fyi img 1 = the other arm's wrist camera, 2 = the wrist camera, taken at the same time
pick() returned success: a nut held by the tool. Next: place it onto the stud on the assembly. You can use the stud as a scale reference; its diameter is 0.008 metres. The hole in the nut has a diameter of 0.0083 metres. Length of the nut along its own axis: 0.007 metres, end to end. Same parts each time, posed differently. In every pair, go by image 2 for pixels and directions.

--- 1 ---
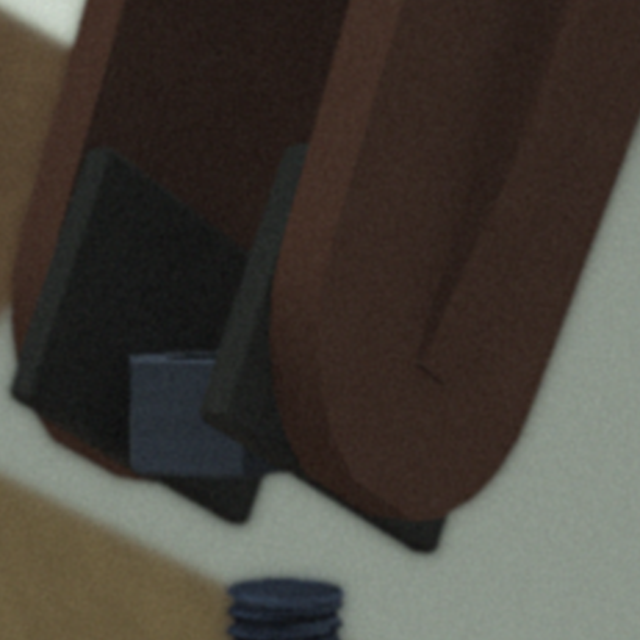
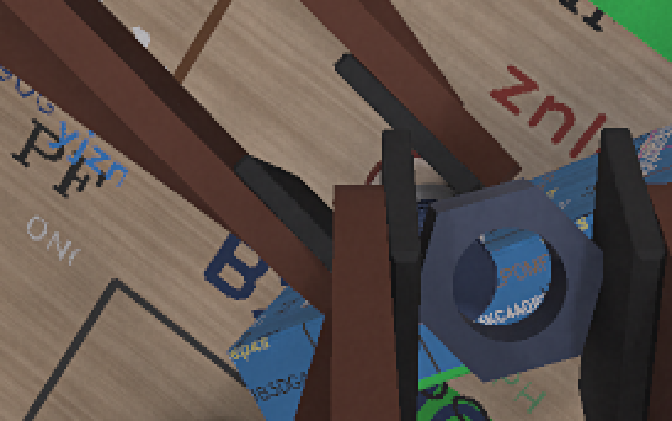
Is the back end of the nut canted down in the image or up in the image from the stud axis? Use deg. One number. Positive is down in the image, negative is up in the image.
0
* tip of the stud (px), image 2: (449, 280)
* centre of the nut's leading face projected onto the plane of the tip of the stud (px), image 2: (488, 258)

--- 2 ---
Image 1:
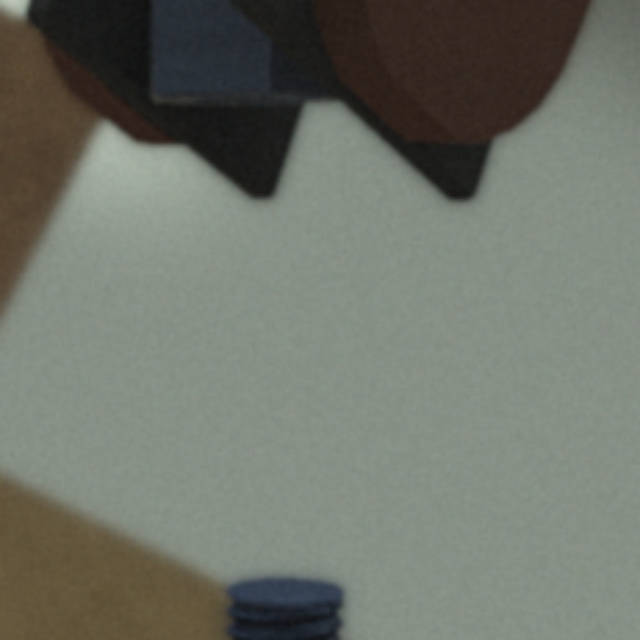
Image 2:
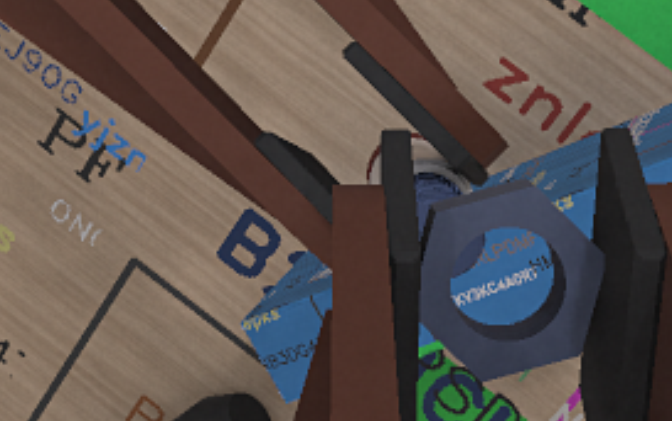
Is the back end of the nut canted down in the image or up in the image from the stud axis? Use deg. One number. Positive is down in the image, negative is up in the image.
0
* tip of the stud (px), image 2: (443, 238)
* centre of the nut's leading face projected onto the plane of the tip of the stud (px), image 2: (468, 226)

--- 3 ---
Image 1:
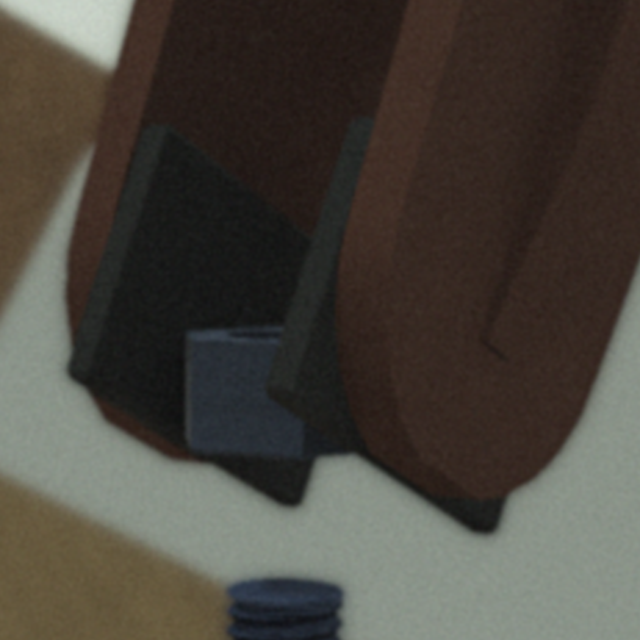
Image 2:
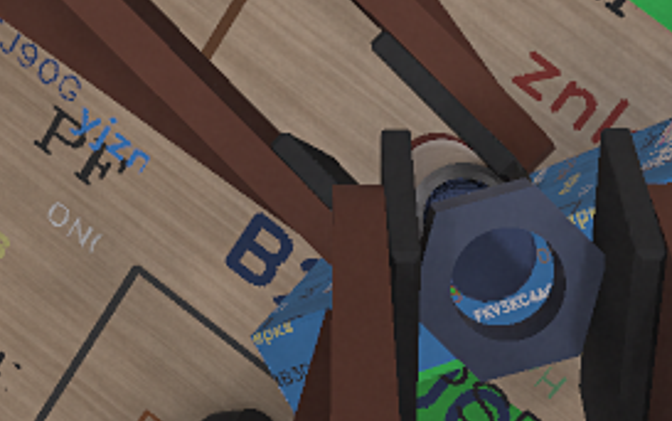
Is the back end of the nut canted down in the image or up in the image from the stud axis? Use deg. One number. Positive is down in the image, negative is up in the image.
0
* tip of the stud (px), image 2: (488, 255)
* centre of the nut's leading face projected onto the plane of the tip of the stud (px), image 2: (488, 255)

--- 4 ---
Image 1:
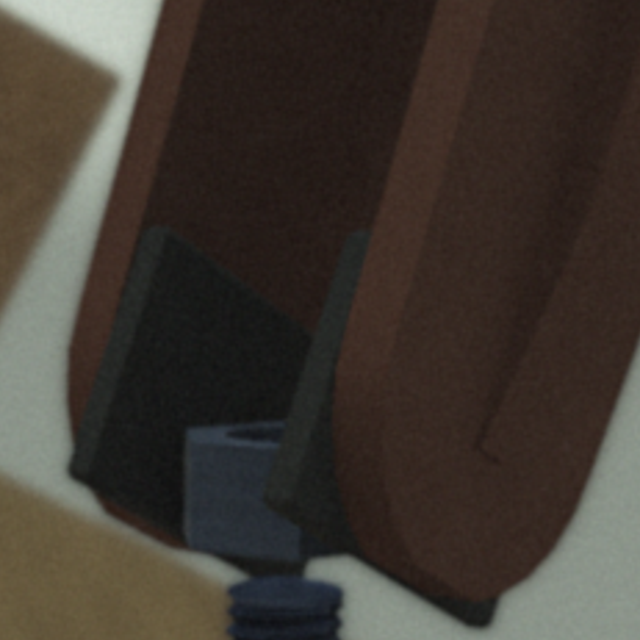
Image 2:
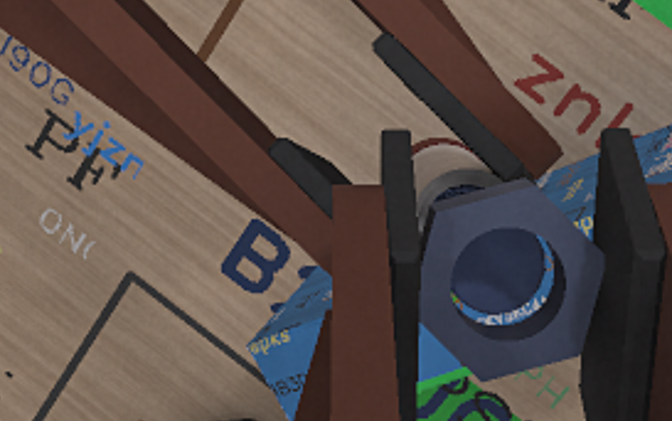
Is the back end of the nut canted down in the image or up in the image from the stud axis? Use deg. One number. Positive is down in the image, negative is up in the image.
0
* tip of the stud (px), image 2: (495, 266)
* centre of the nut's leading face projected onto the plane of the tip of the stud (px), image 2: (495, 266)
